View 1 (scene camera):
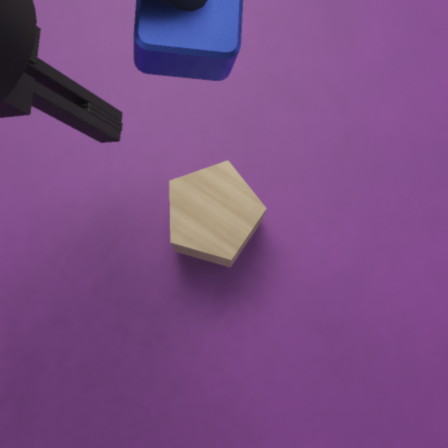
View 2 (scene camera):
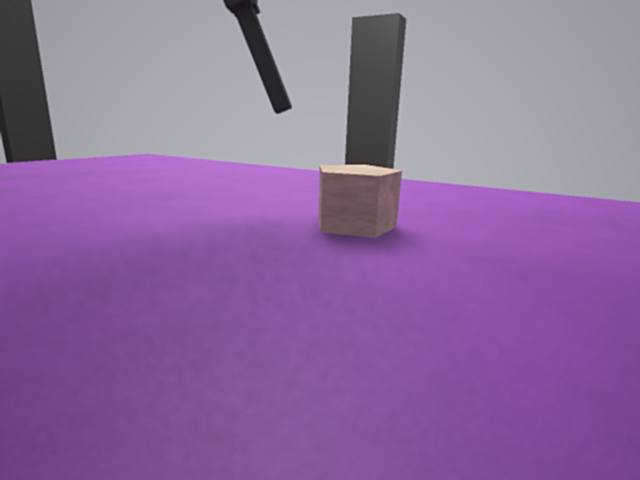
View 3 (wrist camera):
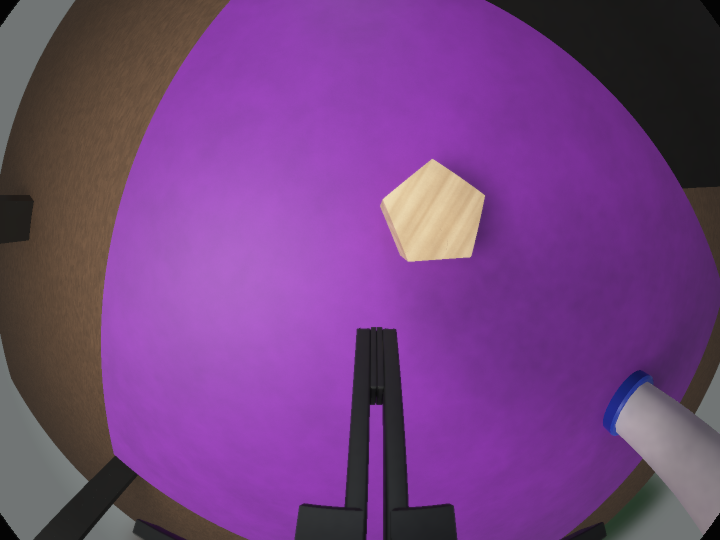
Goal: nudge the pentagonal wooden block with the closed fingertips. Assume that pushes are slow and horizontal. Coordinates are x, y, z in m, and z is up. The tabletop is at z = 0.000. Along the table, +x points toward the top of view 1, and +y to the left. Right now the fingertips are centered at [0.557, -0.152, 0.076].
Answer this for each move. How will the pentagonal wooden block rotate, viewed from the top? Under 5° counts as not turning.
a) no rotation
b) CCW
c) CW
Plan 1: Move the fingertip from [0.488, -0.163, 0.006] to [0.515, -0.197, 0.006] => a
